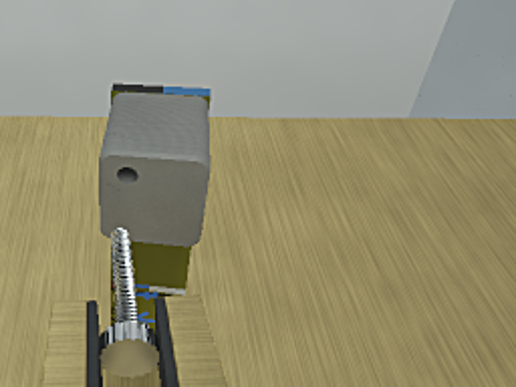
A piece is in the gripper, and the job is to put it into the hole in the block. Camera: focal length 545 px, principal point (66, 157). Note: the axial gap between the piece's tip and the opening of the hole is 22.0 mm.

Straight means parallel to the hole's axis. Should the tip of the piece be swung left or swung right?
It should be swung right.

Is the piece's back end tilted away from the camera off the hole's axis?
no

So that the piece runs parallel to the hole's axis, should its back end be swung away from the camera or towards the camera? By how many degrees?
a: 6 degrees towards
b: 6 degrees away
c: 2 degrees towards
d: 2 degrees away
b

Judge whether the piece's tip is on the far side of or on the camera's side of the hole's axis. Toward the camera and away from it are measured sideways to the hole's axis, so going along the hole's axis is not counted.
far side

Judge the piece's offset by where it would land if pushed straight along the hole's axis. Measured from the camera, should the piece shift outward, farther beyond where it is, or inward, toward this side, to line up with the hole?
Inward
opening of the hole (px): (127, 175)
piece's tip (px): (120, 235)
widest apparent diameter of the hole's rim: 21 px
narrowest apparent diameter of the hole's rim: 16 px
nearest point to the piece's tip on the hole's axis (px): (120, 222)
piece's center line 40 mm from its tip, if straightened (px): (102, 351)
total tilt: 10 degrees
